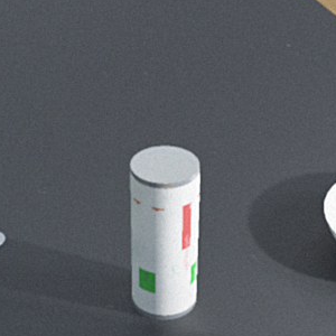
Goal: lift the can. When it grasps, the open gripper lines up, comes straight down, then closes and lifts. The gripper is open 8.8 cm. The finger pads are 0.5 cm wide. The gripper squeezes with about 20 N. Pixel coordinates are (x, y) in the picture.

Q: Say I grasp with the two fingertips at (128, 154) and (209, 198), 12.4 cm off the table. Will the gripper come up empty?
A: No
